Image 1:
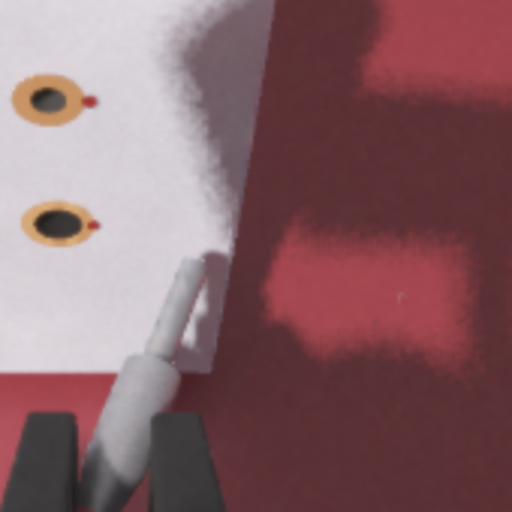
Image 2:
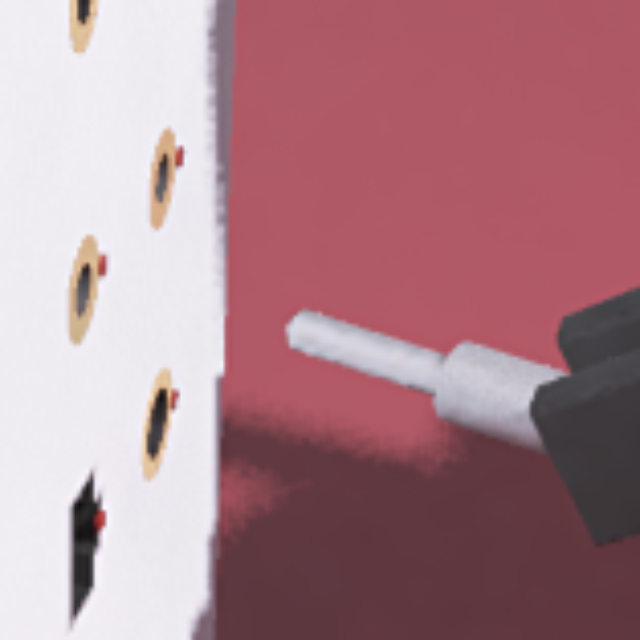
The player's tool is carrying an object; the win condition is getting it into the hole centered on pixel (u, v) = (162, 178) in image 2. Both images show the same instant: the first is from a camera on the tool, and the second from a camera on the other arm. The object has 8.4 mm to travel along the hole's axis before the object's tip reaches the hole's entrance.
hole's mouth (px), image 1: (48, 100)
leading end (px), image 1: (195, 263)
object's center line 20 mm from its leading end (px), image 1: (147, 384)
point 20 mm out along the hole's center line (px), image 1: (39, 226)
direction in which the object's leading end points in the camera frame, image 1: [0.36, -0.83, 0.43]
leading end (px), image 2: (294, 328)
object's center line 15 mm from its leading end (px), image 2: (428, 372)
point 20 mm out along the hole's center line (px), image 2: (386, 205)
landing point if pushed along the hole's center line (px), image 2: (210, 316)
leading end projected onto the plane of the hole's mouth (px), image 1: (192, 216)
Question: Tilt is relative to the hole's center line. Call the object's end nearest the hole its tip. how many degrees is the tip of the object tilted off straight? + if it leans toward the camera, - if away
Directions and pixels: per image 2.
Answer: -18°
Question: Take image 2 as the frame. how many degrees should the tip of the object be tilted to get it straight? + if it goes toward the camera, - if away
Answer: +18°
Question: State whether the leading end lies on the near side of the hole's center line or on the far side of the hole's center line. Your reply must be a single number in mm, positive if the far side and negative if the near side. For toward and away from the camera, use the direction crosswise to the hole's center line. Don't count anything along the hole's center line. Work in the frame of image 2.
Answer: 26.9
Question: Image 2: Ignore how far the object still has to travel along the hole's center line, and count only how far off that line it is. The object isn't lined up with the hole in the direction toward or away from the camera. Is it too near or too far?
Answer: Too far
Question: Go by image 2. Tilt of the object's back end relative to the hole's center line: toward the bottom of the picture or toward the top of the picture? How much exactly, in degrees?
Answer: 9° down
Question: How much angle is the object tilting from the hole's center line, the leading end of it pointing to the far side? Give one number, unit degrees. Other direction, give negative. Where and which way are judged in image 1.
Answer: 0
